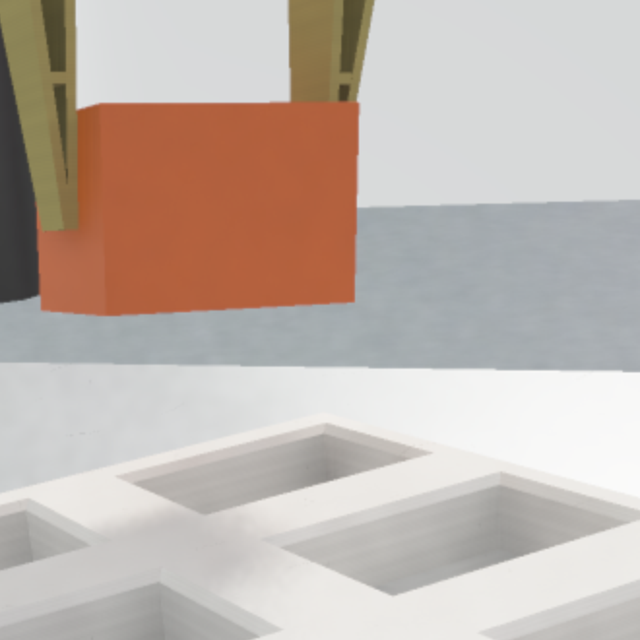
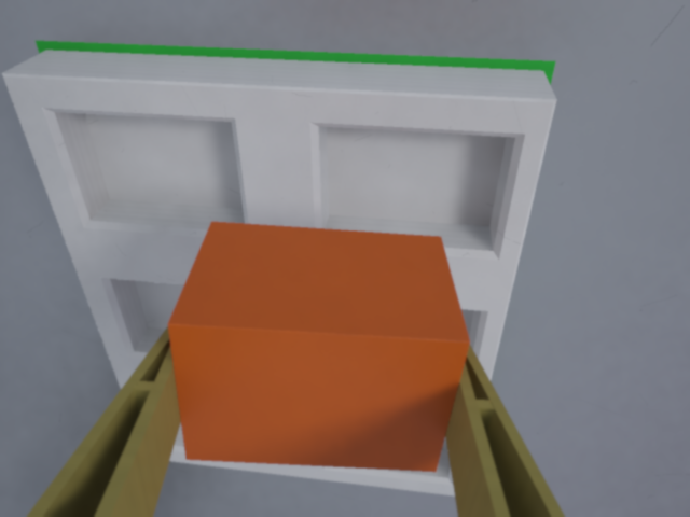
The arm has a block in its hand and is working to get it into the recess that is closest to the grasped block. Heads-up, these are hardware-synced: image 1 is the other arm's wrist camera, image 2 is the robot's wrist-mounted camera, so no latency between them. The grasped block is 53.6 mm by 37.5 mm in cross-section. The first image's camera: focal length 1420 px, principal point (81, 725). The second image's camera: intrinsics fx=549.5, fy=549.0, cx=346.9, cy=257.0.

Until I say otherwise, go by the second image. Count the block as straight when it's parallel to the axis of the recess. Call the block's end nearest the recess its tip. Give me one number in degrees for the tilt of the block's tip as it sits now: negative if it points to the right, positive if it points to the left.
+7°

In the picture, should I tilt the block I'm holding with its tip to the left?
No

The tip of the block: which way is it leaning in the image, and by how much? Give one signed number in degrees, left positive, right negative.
7°

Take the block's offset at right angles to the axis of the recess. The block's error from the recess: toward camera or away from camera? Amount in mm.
Away from camera, 9.2 mm.

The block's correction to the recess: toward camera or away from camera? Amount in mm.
Toward camera, 9.2 mm.

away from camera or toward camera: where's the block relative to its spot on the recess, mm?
away from camera, 9.2 mm

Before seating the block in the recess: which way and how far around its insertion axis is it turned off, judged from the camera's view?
clockwise 4°

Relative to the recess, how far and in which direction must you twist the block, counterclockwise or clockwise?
Twist it 4° counterclockwise.

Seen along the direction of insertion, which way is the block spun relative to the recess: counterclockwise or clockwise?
It's spun clockwise.

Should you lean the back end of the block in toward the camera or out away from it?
away

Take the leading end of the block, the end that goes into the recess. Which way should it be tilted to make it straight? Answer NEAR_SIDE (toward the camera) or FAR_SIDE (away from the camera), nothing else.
NEAR_SIDE

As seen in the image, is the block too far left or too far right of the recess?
Too far left

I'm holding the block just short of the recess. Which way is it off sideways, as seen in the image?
Left.
